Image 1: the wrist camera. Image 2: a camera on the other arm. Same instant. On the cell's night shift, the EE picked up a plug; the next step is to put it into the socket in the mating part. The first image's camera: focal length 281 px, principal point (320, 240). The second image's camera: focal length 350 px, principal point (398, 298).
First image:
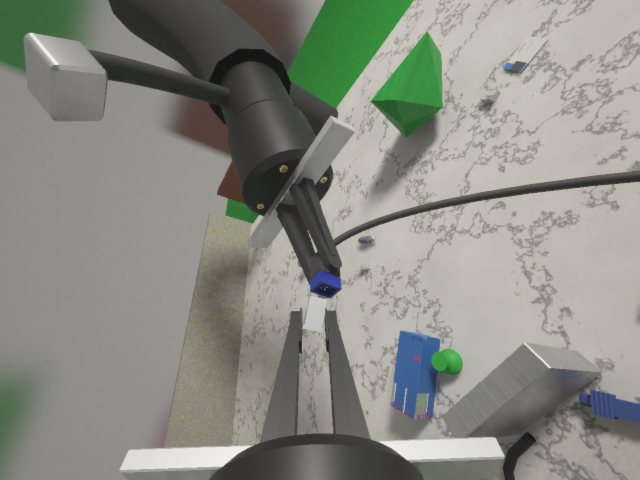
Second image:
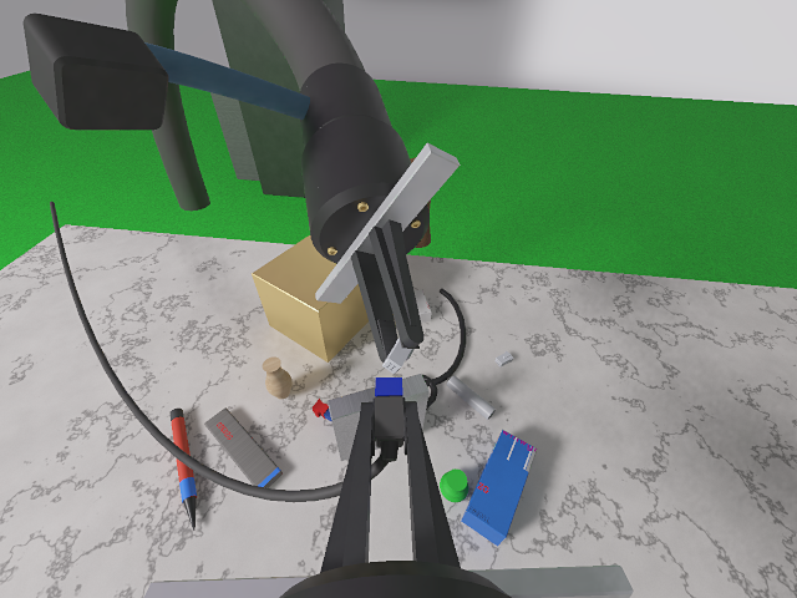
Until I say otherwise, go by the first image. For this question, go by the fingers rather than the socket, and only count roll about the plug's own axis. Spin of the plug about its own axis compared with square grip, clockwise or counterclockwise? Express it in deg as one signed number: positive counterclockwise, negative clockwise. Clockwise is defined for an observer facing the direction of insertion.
-9
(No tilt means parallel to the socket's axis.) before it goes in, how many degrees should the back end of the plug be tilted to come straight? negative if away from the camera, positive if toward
+26°
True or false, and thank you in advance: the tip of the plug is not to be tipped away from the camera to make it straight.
False
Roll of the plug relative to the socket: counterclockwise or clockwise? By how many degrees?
counterclockwise, 20°
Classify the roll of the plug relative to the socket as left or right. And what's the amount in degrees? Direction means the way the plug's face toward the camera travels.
left, 20°
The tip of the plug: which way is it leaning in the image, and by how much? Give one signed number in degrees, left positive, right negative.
-12°
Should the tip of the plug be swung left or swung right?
It should be swung left.
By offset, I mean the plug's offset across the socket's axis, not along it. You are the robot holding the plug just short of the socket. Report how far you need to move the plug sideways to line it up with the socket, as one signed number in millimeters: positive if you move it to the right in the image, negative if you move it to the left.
+4 mm
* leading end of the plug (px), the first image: (317, 298)
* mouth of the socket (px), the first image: (325, 290)
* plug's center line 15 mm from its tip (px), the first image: (312, 327)
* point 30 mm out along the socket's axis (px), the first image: (328, 344)
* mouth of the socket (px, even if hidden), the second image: (388, 384)
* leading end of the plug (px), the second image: (391, 366)
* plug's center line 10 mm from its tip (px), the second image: (401, 349)
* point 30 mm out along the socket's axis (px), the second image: (388, 325)
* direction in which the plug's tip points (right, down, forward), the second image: [-0.45, 0.66, -0.60]
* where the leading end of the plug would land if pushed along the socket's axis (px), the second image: (391, 379)
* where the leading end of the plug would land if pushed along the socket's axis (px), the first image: (317, 289)
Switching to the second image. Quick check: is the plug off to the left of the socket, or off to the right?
It's off to the right.
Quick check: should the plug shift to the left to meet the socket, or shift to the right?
It should shift to the left.
